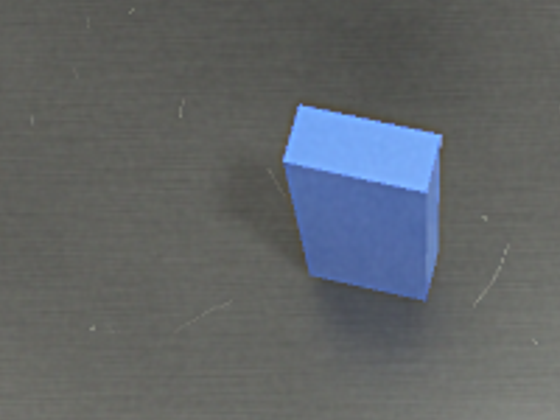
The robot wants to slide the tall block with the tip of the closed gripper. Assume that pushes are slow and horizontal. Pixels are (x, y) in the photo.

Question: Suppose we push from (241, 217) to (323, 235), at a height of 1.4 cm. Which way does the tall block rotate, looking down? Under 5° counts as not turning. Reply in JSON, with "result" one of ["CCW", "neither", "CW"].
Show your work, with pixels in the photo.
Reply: In the photo, it goes mostly right.
The center of mass is at (368, 212). Projected to the push's height, it's at (372, 248).
The push's line passes through the center of mass.
Pushing right, through the center of mass, slides it with almost no turn.
Answer: {"result": "neither"}
